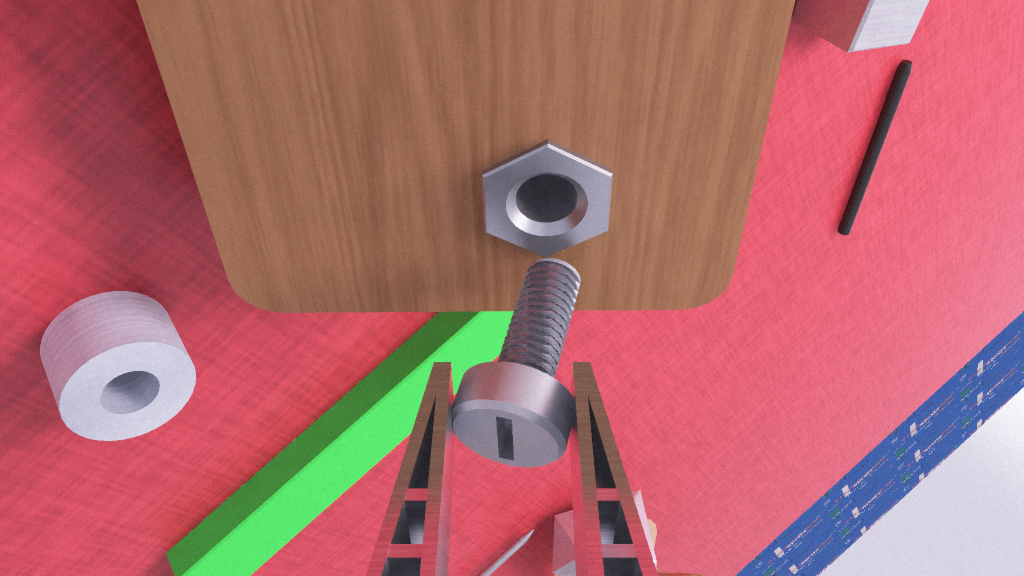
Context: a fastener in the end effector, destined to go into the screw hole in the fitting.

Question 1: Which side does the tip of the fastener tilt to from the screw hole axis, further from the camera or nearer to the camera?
nearer

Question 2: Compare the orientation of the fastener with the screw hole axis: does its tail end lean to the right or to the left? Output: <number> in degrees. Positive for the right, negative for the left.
-15

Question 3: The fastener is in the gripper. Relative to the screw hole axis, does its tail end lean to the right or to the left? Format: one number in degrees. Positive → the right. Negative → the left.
-15

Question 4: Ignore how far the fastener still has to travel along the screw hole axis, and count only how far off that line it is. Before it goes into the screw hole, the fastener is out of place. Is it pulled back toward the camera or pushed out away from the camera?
Pushed out
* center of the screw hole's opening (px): [546, 205]
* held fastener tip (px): [554, 274]
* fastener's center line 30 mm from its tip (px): [511, 417]
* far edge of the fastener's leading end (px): [555, 291]
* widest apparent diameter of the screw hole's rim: 62 px
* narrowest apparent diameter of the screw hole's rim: 48 px
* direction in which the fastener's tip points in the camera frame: [0.25, -0.76, 0.60]
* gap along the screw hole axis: 2.6 mm
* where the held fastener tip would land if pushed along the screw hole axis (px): [553, 265]
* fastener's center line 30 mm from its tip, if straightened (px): [560, 410]
